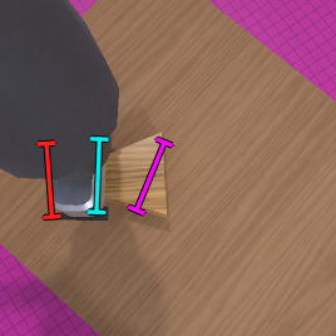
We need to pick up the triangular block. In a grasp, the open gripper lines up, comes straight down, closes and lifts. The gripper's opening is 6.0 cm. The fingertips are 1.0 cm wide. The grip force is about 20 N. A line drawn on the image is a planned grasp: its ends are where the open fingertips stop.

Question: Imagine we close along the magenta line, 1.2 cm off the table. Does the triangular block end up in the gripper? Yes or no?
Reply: No
